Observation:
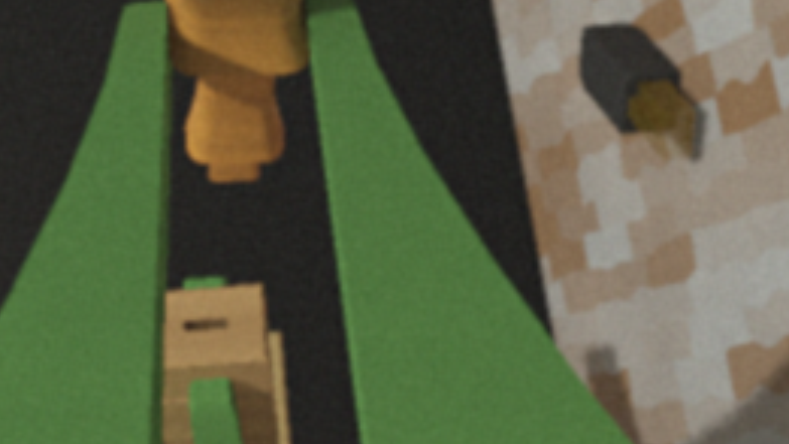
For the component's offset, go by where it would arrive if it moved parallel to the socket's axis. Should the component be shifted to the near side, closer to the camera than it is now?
Yes

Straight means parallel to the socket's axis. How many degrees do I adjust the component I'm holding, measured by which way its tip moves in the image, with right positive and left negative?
4.9°

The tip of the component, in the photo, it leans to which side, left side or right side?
left

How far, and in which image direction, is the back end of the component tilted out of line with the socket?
4.9° to the right

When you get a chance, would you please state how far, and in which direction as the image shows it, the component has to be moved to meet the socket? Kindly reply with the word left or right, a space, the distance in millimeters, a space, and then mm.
left 5.8 mm

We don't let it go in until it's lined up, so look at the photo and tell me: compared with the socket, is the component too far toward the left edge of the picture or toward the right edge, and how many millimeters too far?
Toward the right edge, 5.8 mm

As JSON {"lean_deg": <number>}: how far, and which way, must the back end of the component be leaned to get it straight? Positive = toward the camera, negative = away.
{"lean_deg": 1.8}

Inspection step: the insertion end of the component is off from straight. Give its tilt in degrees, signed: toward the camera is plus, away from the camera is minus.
1.8°

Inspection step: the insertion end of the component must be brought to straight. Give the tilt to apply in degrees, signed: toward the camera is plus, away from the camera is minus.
-1.8°
